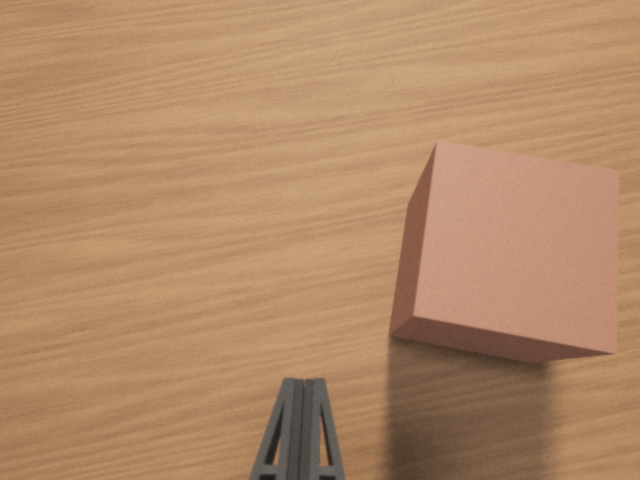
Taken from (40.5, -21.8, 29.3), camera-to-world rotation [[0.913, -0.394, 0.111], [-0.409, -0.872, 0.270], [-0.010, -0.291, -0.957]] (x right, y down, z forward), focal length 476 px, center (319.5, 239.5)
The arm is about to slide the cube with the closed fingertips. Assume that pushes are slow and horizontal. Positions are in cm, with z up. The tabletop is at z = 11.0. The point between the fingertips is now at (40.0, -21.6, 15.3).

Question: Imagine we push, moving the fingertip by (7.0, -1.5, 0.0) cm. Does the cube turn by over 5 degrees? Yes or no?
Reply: Yes
